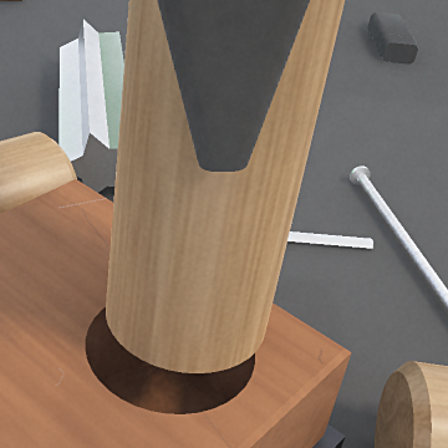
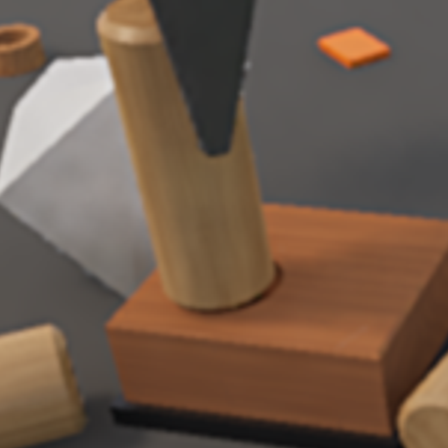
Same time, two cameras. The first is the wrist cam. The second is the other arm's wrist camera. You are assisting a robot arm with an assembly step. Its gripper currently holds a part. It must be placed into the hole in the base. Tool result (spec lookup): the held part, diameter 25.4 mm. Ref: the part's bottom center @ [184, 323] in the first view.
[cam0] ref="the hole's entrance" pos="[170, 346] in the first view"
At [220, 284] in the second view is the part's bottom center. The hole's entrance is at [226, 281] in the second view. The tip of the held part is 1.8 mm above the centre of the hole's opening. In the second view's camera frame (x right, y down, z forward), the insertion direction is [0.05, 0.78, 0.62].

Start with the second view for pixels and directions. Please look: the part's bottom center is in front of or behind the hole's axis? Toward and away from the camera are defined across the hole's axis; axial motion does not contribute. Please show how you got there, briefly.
The second view: bottom at [220, 284], hole at [226, 281]
The first view: bottom at [184, 323], hole at [170, 346]
Let g be the gap along the axis, d the offset away from the second view's camera, and s the offset to the right in the second view
s ≈ -1.3 mm
In the second view it looks -0.5 mm out along the axis: 0.86 g + 0.5 d = -0.5
In the first view it looks 4.0 mm out along the axis: 0.71 g - 0.7 d + 0.06 s = 4.0
Solving: g = 1.8 mm, d = -4.0 mm
Answer: in front

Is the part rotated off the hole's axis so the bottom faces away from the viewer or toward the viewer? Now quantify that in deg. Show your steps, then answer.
Bottom at [220, 284]
30 mm back along its center line: [194, 167]
If it were straight, that would be at [195, 166]
The difference has a component of 1.2 px toward the viewer
At about 2.06 px/mm, that's 1.2 / 2.06 = 0.6 mm
Its upper end leans asin(0.6 / 30) = 1° that way, so its bottom points away from the viewer
Answer: away, 1°

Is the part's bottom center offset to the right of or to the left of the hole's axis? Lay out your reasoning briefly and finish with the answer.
Bottom at [220, 284], hole at [226, 281]
Gap along the axis ≈ 1.8 mm
Pushed straight in, it lands at [222, 291]
Its miss has a component of 5.9 px to the left
Scale that way ≈ 4.4 px/mm
Offset = 5.9 / 4.4 = 1.3 mm
Answer: left
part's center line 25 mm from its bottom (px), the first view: [204, 191]
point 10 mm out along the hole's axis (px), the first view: [176, 298]
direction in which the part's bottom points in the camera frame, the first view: [-0.08, 0.82, 0.56]
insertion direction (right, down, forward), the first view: [-0.08, 0.81, 0.58]
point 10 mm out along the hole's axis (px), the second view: [218, 244]
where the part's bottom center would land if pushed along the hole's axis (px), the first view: [183, 331]

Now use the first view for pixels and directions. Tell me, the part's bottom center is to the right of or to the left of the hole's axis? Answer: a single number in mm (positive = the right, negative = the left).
1.7

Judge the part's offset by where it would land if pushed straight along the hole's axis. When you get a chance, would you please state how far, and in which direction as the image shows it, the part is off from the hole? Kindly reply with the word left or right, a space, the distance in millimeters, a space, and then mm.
right 1.7 mm
